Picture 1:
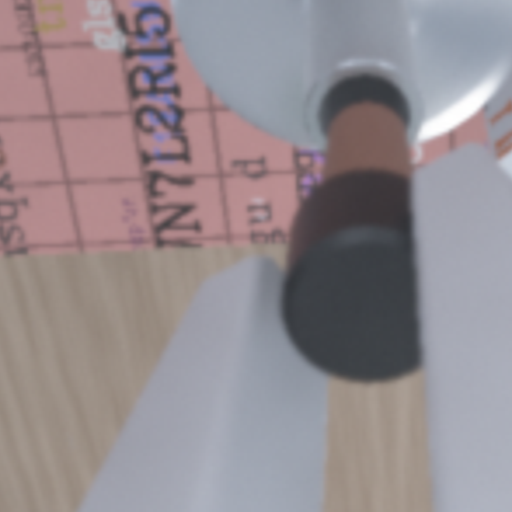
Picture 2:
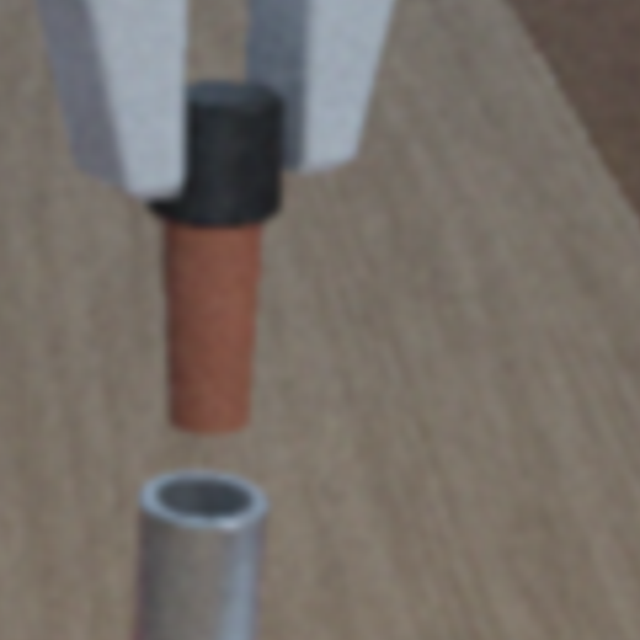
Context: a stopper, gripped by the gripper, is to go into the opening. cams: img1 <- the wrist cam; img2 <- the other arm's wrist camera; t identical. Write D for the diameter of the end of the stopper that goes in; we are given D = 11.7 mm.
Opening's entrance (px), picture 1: x=364, y=116
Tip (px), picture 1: x=367, y=140
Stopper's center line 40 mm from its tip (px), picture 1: x=369, y=307
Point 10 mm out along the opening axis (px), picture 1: x=366, y=152
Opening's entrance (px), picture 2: x=203, y=497
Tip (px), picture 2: x=208, y=422
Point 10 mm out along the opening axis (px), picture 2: x=207, y=423
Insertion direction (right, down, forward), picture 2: [0.01, 0.92, 0.38]
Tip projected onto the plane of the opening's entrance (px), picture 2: x=204, y=492
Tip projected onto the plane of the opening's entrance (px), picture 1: x=365, y=106
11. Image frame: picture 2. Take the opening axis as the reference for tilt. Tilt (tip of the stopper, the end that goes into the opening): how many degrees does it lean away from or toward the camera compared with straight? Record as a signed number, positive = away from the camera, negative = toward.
-6°
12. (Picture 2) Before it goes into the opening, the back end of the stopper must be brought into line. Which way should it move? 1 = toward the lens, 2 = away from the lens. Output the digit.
1
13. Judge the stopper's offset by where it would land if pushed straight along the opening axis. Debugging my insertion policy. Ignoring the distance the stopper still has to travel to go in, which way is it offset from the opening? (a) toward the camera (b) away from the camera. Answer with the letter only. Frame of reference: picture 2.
b
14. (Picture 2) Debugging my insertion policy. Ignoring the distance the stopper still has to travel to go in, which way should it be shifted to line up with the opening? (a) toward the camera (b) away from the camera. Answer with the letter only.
a
